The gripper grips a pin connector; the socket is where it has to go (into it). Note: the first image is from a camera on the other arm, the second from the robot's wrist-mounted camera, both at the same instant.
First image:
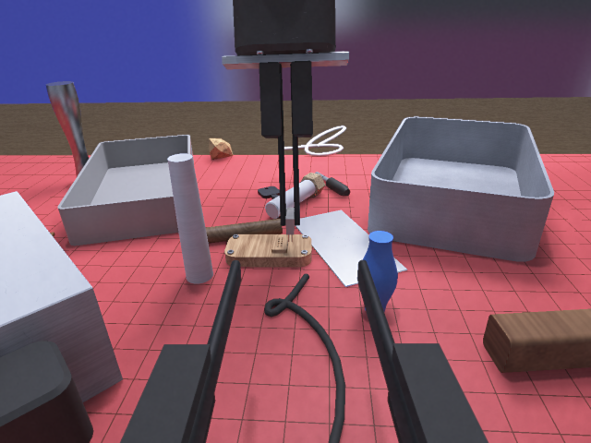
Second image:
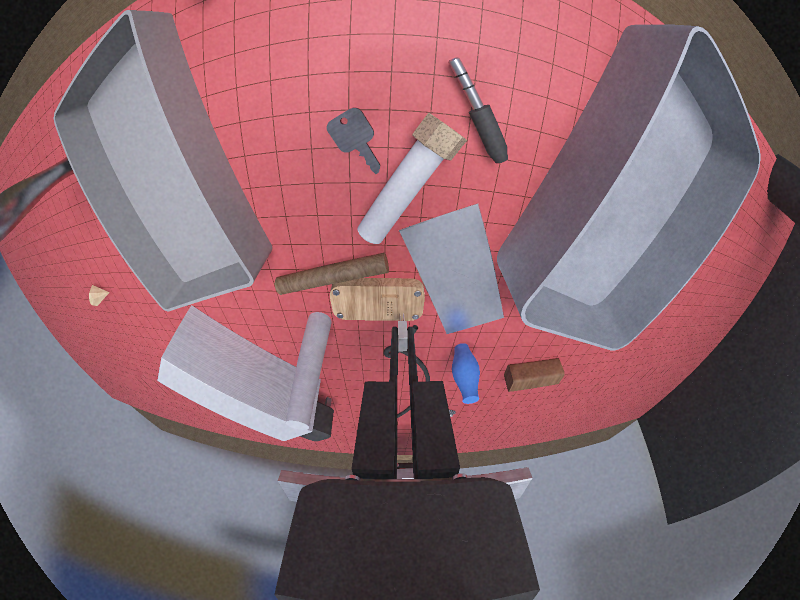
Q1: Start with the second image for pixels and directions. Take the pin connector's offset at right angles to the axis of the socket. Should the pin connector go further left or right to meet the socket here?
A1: left
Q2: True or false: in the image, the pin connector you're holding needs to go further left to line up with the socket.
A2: True
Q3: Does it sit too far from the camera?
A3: Yes.
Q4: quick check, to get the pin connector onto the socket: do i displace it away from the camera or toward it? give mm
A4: toward the camera, 4.0 mm
